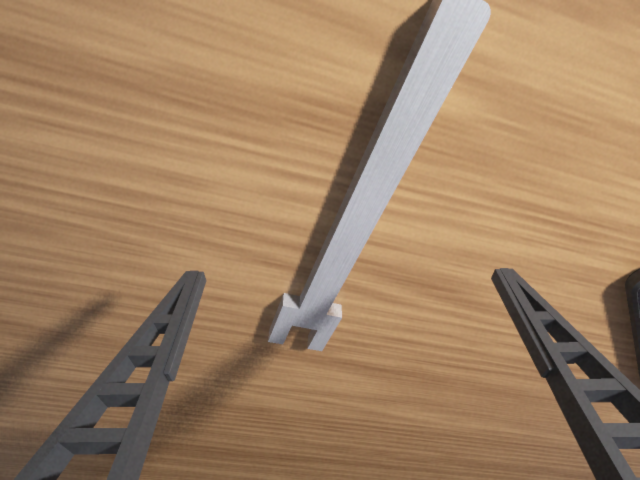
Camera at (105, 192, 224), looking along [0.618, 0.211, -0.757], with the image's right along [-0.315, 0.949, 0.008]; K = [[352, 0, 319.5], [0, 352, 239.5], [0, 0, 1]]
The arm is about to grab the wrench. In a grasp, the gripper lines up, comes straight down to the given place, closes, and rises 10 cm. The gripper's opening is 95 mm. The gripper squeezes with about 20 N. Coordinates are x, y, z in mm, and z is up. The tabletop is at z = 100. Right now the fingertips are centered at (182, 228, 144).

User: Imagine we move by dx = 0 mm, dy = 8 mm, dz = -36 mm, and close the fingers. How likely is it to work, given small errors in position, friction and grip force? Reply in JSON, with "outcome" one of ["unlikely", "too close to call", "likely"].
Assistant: {"outcome": "too close to call"}
